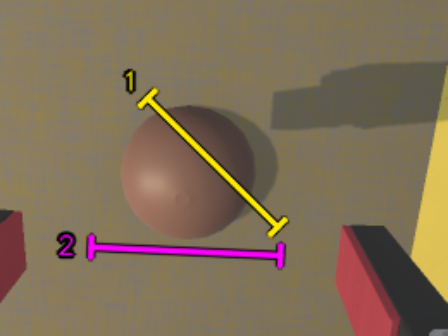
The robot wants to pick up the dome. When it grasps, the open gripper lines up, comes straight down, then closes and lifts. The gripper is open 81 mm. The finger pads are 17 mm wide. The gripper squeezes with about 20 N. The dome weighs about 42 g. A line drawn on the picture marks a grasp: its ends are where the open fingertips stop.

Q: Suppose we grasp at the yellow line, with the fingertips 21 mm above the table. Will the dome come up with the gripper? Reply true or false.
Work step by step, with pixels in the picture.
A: Open fingertips: (147, 98) and (277, 227)
Way in: clear.
The fingers overlap it by 10 mm from their tips.
They meet a corner or a slope.
That's too steep for friction to hold.
Answer: false
